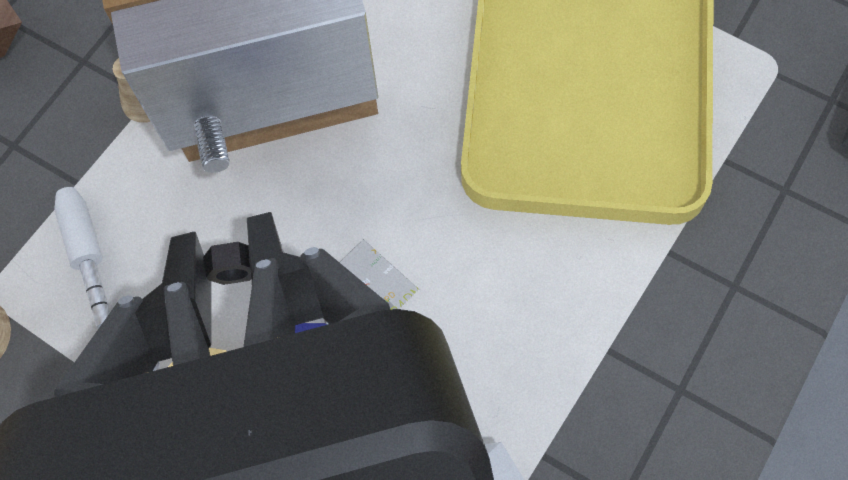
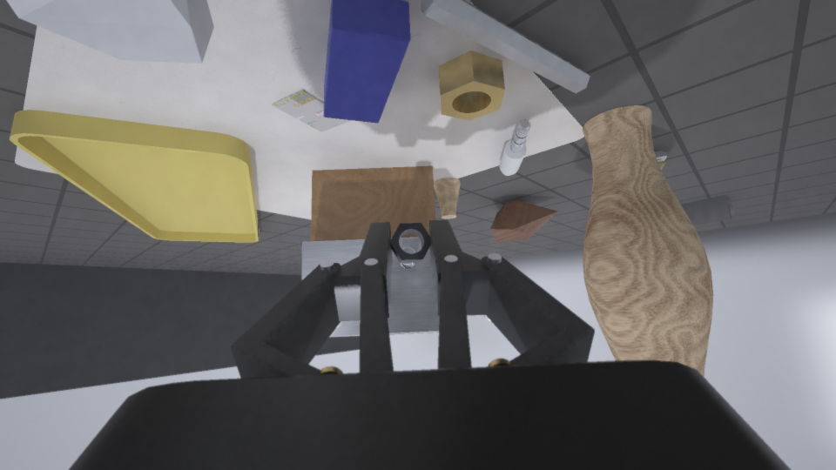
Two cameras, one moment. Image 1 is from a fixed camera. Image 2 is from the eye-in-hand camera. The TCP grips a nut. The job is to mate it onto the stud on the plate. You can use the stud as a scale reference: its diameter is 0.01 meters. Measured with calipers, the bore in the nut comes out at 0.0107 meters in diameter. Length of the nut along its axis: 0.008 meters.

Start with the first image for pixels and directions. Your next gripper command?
Tilt the nut's tail end 6.1° to the right, pivoting on its leading end. Move the nut 1.5 mm to the right. Then slide it straight on.
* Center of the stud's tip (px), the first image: (216,166)
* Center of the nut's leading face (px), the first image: (229,251)
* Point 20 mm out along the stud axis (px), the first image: (227,216)
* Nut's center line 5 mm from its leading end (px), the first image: (231,265)
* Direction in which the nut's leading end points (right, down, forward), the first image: [-0.15, -0.92, 0.37]
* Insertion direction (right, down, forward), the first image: [-0.26, -0.89, 0.37]
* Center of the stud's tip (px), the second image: (407,255)
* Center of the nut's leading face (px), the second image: (409,245)
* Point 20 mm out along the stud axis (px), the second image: (406,249)
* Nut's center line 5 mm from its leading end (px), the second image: (410,242)
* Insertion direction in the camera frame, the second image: [-0.01, 0.21, 0.98]
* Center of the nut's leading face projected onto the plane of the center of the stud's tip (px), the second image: (410,255)
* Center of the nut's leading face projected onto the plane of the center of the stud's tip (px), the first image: (212,167)
